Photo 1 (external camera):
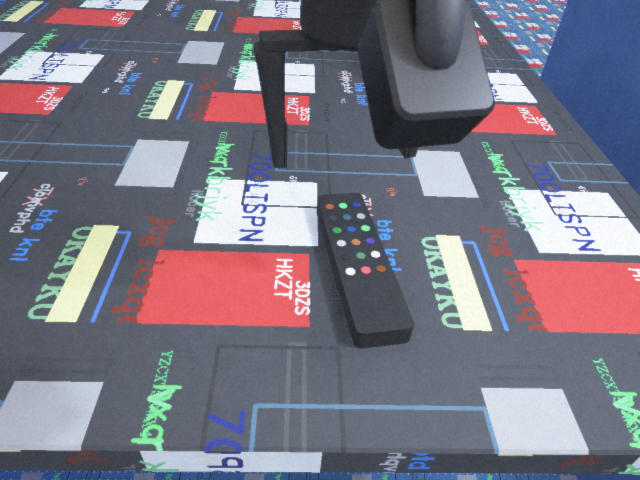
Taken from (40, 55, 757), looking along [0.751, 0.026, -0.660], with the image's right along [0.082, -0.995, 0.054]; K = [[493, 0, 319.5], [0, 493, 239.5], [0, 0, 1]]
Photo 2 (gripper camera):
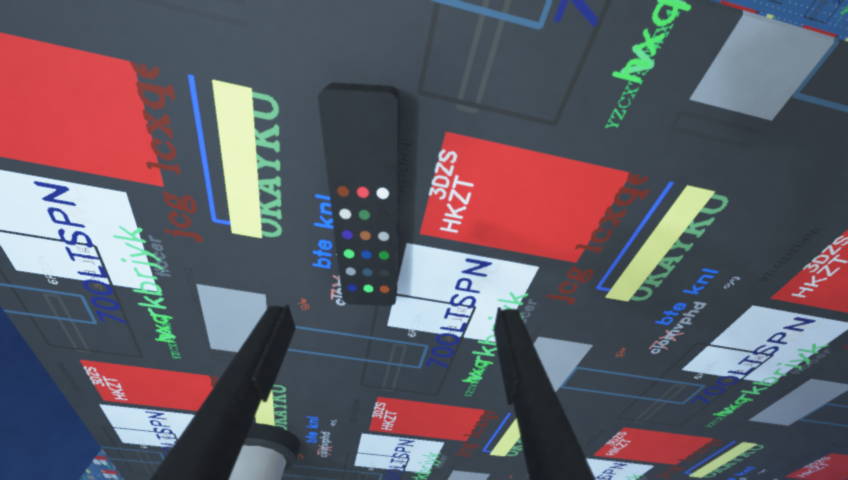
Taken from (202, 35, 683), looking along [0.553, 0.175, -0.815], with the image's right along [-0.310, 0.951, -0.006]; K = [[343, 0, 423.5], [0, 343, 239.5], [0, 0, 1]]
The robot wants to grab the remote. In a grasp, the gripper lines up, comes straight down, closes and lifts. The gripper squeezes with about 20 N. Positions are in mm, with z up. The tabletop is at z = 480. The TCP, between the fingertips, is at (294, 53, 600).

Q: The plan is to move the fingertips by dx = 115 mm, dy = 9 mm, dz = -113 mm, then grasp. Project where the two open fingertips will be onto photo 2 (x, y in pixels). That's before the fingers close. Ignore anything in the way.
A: (334, 304) and (422, 305)

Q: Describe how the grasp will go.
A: The fingers miss it, and close on air.

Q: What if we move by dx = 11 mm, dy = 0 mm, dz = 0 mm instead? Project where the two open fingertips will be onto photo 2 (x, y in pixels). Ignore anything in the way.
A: (289, 335) and (482, 337)

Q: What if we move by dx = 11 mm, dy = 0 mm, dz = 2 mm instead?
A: (287, 340) and (483, 342)

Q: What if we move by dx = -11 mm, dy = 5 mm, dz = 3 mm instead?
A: (308, 306) and (524, 308)

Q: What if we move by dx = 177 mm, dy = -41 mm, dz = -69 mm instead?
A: (246, 384) and (337, 385)
